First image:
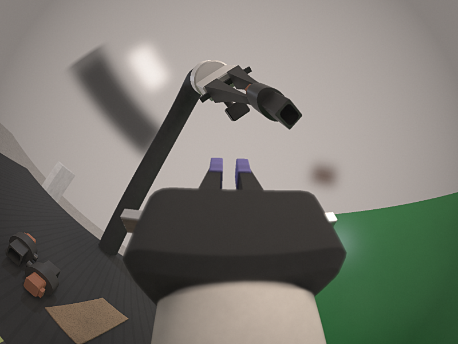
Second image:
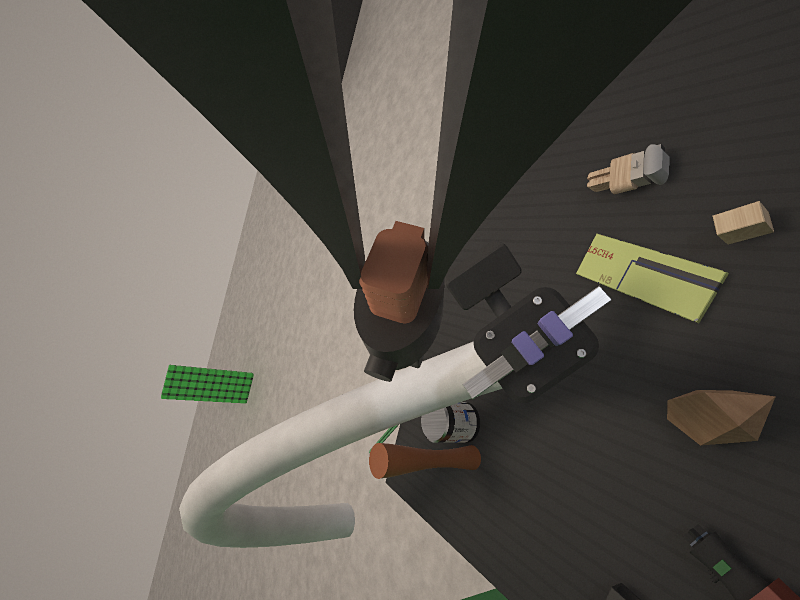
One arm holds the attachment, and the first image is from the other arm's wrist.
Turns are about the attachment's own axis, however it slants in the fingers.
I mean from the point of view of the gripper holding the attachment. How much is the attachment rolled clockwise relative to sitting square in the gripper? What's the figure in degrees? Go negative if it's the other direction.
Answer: 19
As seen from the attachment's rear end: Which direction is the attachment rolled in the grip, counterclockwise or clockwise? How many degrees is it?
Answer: 19 degrees clockwise
